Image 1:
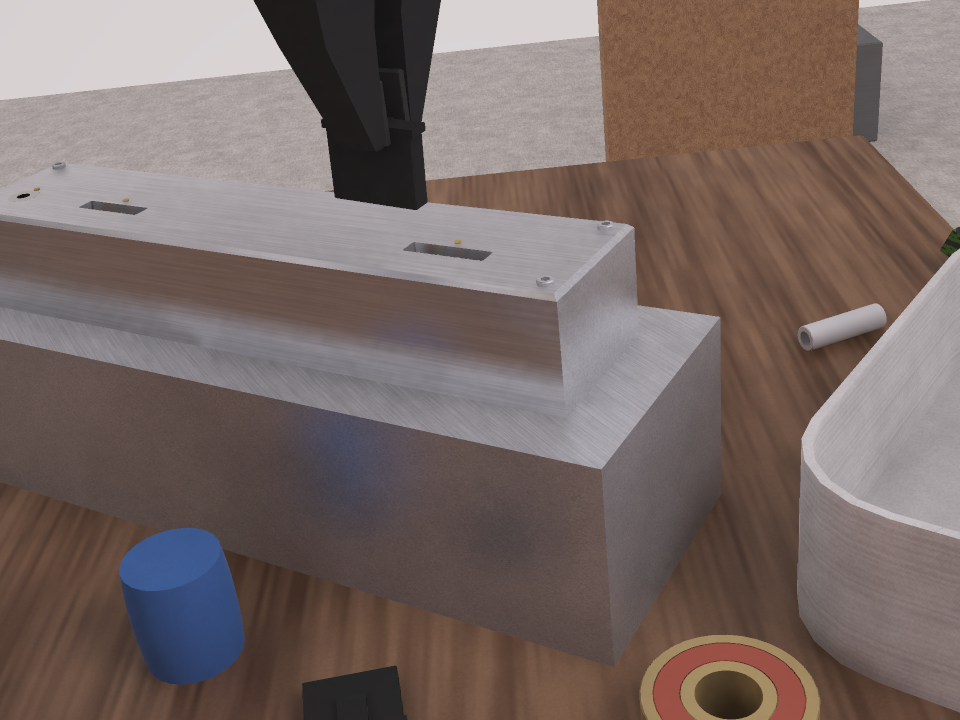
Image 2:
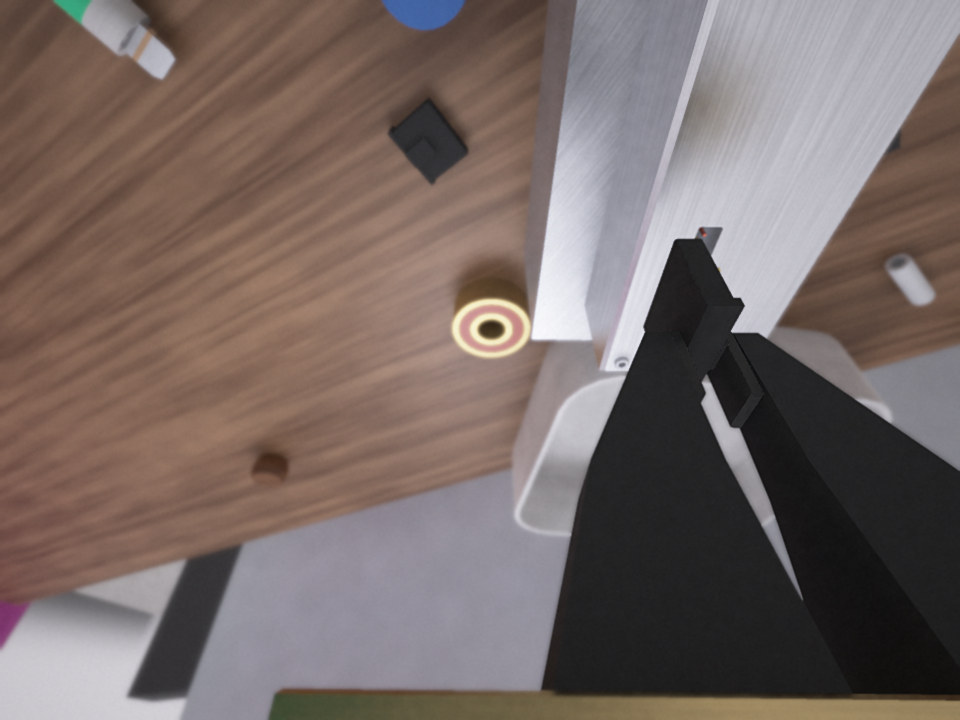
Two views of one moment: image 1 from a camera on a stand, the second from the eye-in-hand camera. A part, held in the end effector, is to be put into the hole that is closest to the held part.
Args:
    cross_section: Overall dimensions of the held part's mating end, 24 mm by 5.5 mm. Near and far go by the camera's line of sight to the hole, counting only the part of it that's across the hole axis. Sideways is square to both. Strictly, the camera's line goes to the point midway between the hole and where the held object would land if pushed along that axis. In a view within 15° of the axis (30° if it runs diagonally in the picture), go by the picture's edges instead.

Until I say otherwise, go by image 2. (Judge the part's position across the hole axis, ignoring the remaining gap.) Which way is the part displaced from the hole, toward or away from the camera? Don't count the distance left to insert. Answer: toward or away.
toward
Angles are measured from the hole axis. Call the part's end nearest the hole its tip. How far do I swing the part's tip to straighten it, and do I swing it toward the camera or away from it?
2°, away from the camera
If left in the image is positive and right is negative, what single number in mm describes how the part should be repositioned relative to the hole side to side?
-6 mm
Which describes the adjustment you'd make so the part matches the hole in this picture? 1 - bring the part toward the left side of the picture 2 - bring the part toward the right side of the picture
2
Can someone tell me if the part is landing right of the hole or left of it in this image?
It's landing left of it.
